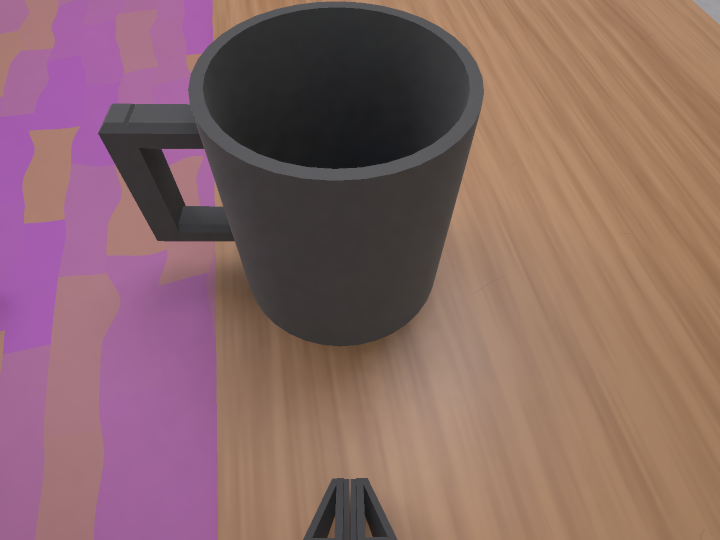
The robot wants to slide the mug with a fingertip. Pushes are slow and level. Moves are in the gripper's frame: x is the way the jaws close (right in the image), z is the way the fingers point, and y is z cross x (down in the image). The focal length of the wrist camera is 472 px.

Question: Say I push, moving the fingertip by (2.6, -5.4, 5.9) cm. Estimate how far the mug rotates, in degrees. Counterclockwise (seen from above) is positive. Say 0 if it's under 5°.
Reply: 32
